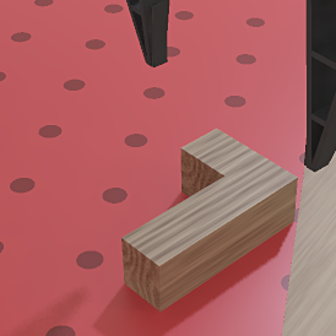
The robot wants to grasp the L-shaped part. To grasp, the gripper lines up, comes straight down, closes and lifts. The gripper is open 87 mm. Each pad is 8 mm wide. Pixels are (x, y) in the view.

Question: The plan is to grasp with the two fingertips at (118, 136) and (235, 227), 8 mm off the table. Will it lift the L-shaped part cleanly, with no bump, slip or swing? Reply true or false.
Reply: false
